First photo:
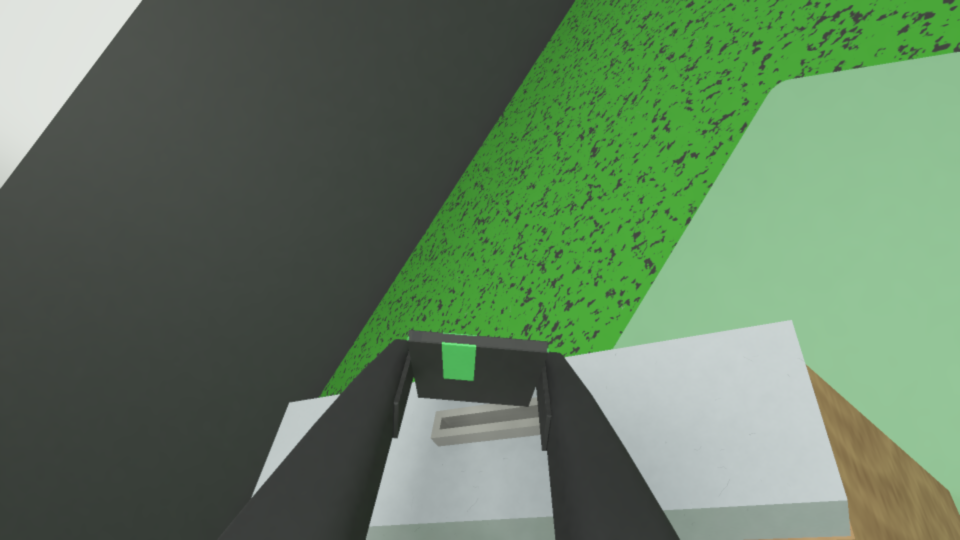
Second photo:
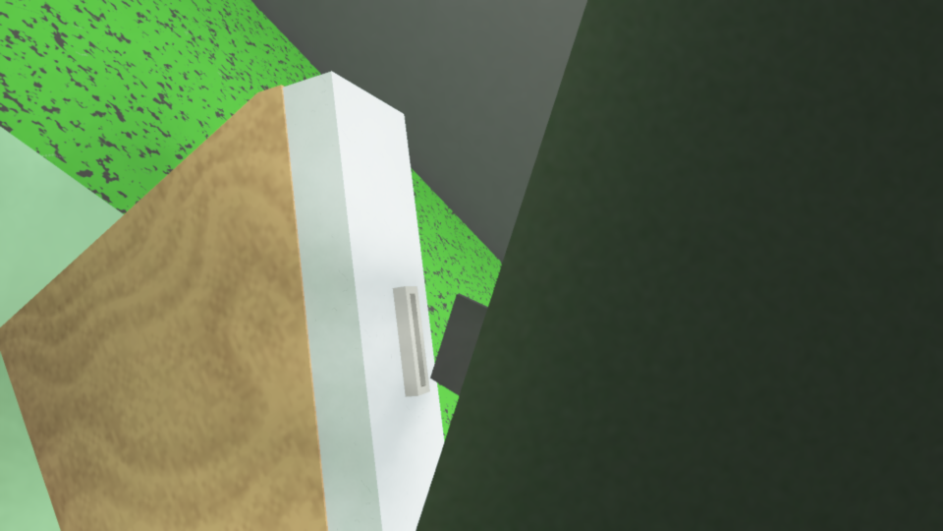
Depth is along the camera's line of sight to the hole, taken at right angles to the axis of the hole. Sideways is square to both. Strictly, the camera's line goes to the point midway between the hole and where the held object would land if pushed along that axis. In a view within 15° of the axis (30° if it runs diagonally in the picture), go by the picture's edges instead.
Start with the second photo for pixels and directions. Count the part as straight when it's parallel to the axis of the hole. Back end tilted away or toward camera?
toward

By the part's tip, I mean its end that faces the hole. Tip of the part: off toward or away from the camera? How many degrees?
Away, 15.1°

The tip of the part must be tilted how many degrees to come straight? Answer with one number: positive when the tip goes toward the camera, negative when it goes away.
+15.1°

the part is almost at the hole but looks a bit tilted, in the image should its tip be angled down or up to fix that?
its tip should be angled down.

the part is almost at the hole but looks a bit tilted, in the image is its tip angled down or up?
its tip is angled up.
